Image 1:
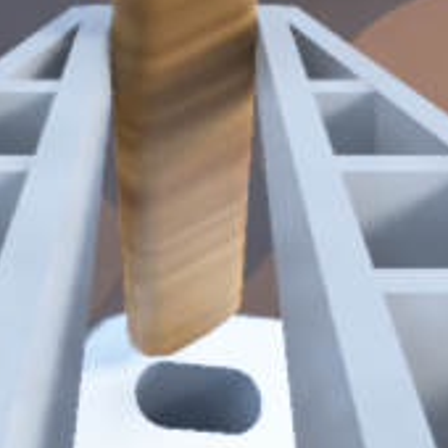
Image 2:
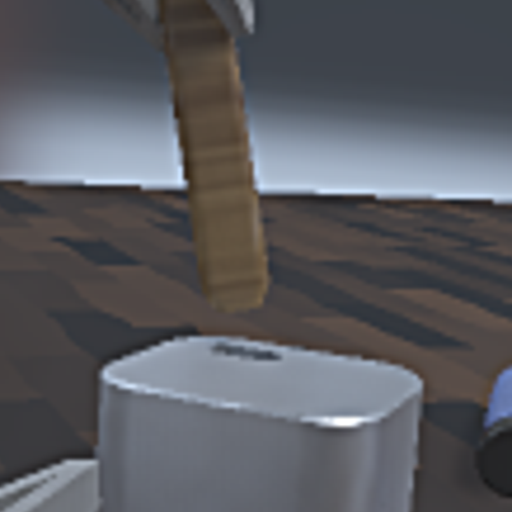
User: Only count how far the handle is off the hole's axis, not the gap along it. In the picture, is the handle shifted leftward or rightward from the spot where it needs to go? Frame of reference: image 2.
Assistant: It's shifted leftward.
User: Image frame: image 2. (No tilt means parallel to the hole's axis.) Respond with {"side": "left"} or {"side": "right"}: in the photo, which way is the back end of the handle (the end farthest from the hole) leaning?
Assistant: {"side": "left"}
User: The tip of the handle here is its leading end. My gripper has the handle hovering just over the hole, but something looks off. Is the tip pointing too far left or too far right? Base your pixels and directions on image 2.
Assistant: Too far right.
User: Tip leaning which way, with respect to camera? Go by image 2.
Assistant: Toward the camera.
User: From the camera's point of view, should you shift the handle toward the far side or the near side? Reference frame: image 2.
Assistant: The near side
